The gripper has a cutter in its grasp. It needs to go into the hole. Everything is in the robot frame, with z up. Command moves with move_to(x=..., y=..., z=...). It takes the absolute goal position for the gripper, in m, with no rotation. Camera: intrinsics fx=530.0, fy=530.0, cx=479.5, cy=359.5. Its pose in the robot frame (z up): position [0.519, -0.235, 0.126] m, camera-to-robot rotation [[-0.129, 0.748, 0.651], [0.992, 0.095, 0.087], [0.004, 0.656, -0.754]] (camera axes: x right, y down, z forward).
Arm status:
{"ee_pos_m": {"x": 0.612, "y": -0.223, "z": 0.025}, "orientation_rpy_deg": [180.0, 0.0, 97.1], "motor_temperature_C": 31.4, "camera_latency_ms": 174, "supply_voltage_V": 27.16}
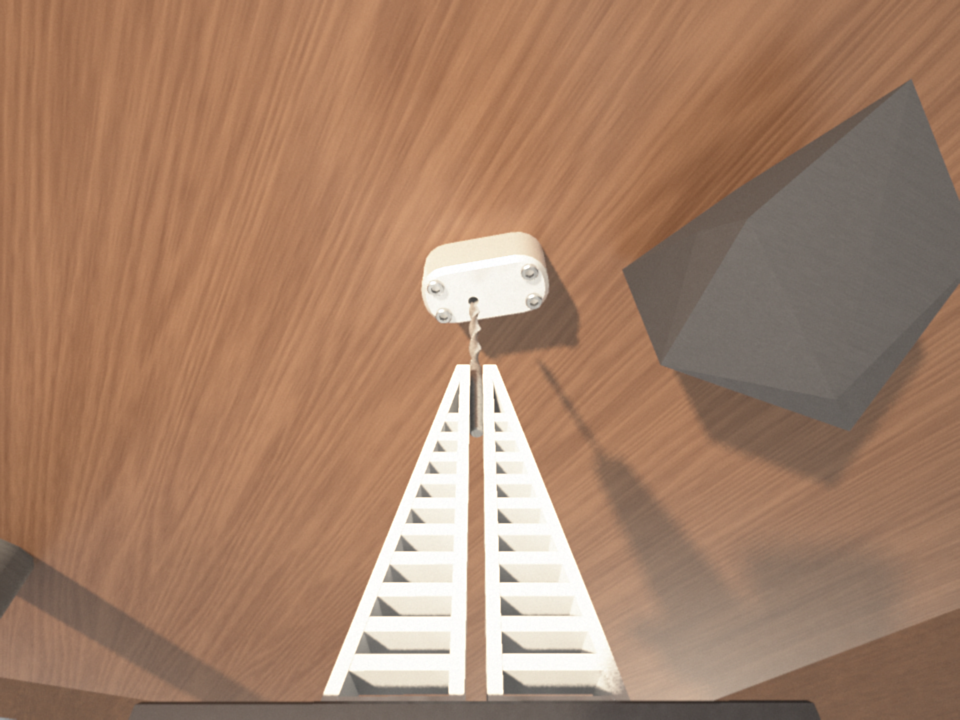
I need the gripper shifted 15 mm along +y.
move_to(x=0.612, y=-0.208, z=0.025)
